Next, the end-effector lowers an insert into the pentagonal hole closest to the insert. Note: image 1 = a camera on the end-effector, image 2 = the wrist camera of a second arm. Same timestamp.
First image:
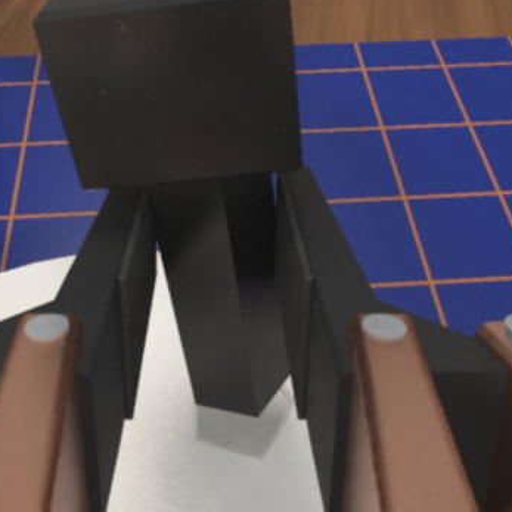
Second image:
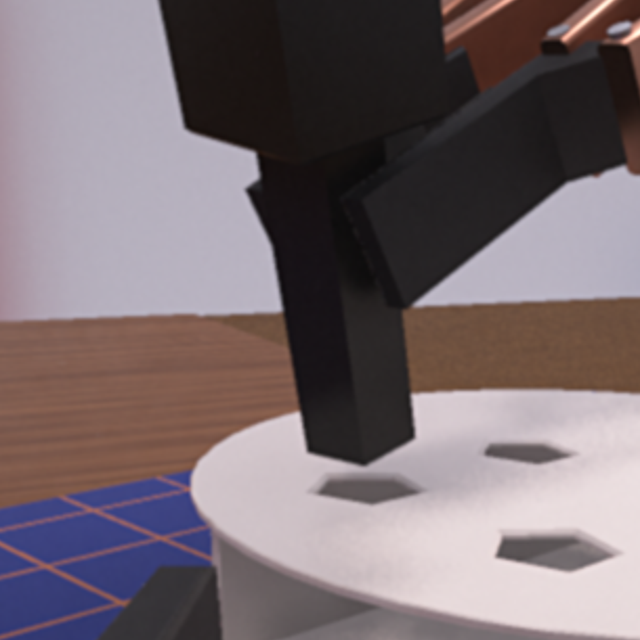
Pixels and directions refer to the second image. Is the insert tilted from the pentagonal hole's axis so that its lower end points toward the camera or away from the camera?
Away

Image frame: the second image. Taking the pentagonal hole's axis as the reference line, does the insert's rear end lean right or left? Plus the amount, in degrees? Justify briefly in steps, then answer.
Lower end at (361, 441)
50 mm back along its center line: (329, 212)
If it were straight, that would be at (363, 196)
The difference has a component of 33.1 px left
At about 5.21 px/mm, that's 33.1 / 5.21 = 6.4 mm
Its rear end leans asin(6.4 / 50) = 7° that way, so its lower end points right
So: Left, 7 degrees

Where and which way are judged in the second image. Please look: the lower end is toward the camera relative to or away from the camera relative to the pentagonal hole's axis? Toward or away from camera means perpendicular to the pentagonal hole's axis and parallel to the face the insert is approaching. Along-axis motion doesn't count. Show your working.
The second image: lower end at (361, 441), pentagonal hole at (366, 486)
The first image: lower end at (240, 378), pentagonal hole at (240, 402)
Let g be the gap along the axis, d the offset away from the second image's camera, and s the offset to the right in the second image
s ≈ -1.2 mm
In the second image it looks 9.6 mm out along the axis: 0.96 g + 0.28 d = 9.6
In the first image it looks -0.3 mm across the axis (right is positive): 0.83 d - 0.56 s = -0.3
Solving: g = 10.3 mm, d = -1.2 mm
So: Toward
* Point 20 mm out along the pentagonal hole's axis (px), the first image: (242, 367)
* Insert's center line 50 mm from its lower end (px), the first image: (209, 202)
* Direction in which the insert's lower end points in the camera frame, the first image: [0.13, 0.83, 0.53]
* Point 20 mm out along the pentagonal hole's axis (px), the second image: (367, 395)
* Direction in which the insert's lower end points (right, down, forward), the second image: [0.06, 0.81, 0.59]
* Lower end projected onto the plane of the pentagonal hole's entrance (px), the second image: (360, 487)
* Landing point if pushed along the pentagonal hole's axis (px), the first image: (239, 395)

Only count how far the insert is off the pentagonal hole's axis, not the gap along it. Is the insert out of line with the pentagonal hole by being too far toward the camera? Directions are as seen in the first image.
No

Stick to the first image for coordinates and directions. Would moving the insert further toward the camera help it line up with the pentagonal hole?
Yes
